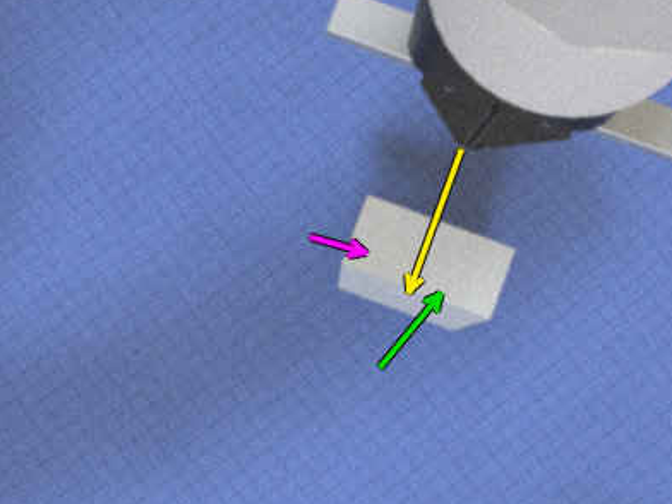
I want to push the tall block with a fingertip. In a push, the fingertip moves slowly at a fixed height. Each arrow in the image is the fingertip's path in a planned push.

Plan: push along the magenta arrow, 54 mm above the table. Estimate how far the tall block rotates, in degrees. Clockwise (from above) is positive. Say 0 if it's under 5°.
0
